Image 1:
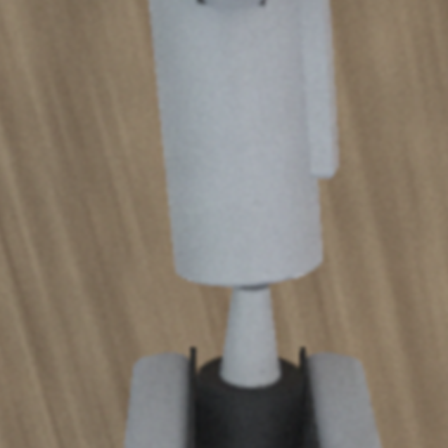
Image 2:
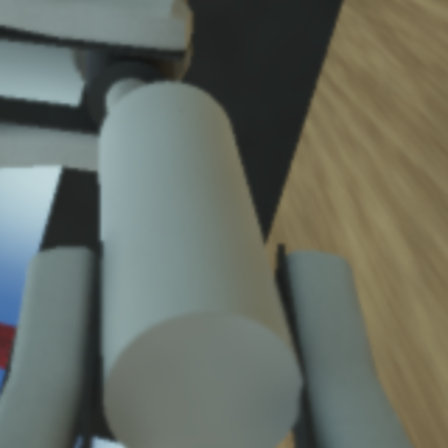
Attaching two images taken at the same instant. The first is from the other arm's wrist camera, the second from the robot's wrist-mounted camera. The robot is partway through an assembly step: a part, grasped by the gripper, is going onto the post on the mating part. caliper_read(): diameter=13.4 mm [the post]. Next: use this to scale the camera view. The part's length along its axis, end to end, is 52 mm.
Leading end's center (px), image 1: (248,264)
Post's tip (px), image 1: (251,285)
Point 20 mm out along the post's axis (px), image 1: (252,107)
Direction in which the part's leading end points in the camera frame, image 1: [0.09, 0.98, 0.20]
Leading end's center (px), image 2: (166,142)
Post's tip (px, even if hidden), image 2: (130,139)
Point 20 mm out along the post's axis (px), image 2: (129,227)
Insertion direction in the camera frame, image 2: [-0.02, -0.42, 0.91]
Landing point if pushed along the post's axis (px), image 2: (165,139)
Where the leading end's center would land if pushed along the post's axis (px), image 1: (248,272)
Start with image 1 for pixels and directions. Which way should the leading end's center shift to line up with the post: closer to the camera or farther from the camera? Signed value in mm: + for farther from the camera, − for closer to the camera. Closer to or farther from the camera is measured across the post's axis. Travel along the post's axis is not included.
-4.6
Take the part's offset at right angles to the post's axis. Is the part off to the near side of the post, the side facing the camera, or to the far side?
far
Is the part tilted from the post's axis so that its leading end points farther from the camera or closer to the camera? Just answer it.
Closer
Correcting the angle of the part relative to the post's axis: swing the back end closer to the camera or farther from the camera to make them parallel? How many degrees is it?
Closer, 2°
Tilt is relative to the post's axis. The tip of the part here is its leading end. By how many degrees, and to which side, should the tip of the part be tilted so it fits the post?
5° to the left
